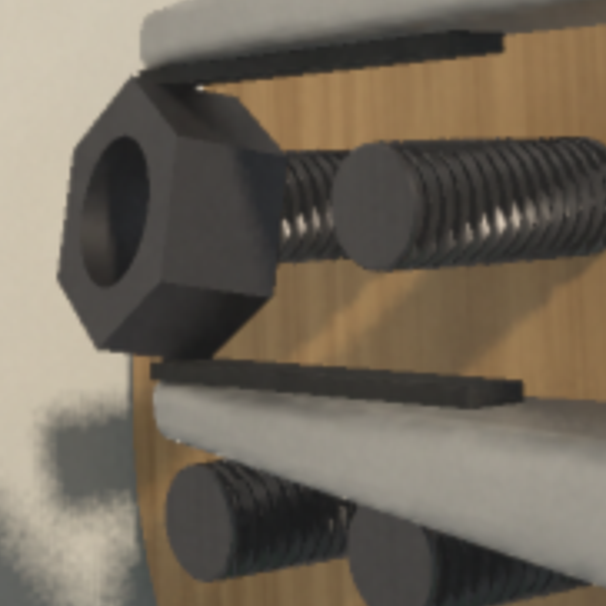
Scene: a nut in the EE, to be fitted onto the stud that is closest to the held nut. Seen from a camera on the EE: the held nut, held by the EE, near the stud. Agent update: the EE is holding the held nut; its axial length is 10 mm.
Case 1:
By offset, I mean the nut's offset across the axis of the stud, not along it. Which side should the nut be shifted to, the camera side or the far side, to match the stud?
The far side, 2 mm.
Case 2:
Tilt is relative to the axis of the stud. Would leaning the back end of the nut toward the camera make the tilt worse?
No
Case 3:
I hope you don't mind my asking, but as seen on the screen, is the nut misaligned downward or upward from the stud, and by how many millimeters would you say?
Downward, 1 mm
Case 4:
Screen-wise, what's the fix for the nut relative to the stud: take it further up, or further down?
Take it further up on the screen.
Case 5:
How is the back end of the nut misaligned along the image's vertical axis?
Tilted up
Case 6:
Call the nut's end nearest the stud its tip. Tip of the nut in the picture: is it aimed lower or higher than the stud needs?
lower
